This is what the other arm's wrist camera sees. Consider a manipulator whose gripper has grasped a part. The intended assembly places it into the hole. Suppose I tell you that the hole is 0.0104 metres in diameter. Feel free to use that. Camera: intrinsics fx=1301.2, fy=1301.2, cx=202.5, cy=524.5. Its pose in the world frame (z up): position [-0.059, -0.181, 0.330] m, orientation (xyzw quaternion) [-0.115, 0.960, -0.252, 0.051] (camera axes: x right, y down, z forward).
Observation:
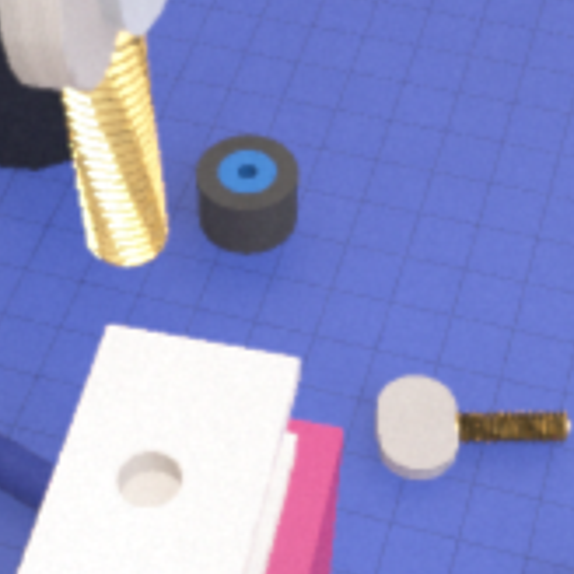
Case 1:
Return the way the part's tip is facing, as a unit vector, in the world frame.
[-0.02, 0.00, -1.00]
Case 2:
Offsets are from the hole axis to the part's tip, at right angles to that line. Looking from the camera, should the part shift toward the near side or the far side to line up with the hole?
Near side
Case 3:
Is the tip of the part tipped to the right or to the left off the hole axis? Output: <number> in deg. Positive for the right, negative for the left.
1
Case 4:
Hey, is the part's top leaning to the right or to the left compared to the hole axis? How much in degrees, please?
1 degree left
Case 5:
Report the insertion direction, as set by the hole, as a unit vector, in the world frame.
[0.00, 0.00, -1.00]
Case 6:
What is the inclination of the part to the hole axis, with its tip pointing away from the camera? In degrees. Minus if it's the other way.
0
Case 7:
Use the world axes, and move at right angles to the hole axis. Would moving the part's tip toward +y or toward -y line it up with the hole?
+y
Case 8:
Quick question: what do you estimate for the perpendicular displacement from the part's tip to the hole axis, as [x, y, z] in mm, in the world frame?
[-0.2, 5.2, 0.0]
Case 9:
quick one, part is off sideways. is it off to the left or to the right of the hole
to the right
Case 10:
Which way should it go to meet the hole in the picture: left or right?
Left
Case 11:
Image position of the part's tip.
[128, 238]
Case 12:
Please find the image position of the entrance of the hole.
[148, 477]
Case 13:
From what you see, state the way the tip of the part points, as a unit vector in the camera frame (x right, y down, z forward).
[0.05, 0.50, 0.86]
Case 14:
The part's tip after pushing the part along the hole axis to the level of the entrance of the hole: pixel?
[156, 450]
